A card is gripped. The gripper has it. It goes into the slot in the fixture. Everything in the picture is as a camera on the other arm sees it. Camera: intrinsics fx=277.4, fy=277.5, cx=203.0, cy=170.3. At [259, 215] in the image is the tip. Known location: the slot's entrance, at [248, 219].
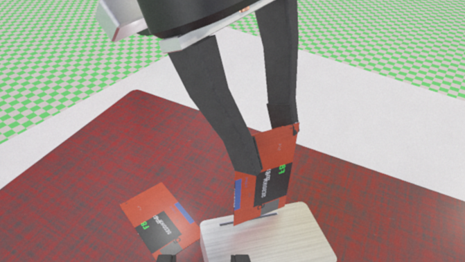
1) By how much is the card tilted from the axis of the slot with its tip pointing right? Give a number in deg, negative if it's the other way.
6
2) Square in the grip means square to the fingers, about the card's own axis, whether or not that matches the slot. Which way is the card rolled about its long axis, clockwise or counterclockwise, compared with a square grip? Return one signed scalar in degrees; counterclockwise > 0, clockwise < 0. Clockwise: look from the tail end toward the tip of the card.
-23
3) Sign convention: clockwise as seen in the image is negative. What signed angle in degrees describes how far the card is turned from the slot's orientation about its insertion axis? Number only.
12
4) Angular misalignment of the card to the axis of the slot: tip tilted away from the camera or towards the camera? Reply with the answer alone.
Towards
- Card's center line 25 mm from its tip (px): [262, 194]
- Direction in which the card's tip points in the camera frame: [0.04, 0.81, 0.59]
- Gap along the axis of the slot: 6.0 mm
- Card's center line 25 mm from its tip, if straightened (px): [264, 199]
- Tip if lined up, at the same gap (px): [249, 215]
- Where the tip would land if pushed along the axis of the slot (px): [258, 219]
